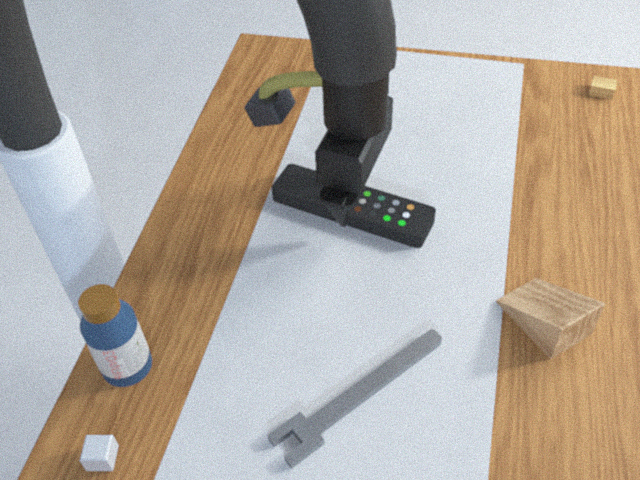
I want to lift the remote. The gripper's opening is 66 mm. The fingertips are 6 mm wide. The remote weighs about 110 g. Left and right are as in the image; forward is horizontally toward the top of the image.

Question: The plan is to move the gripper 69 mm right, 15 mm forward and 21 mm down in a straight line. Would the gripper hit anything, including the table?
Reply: Yes
